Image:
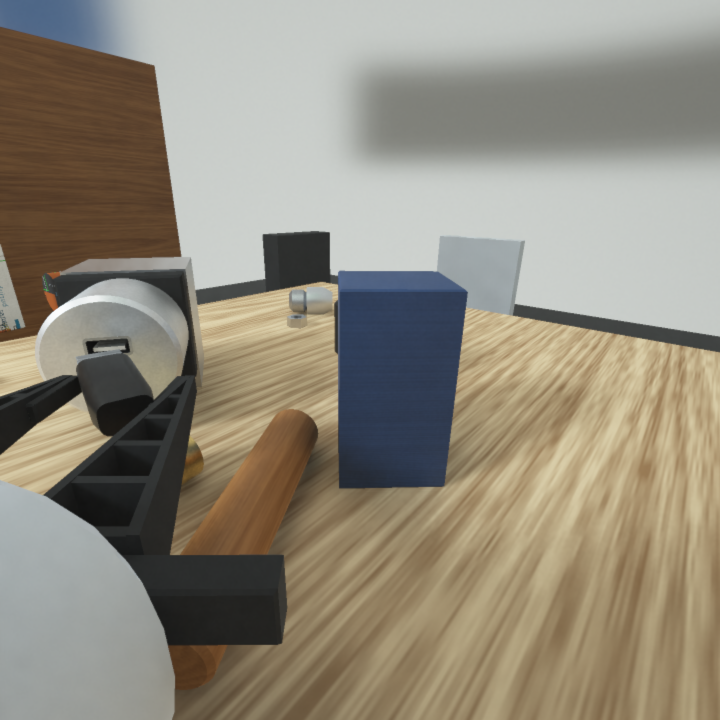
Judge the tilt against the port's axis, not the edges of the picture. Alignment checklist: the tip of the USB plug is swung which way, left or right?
left

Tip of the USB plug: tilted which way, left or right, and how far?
20° to the left

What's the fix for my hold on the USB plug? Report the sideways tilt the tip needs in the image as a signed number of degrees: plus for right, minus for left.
20°
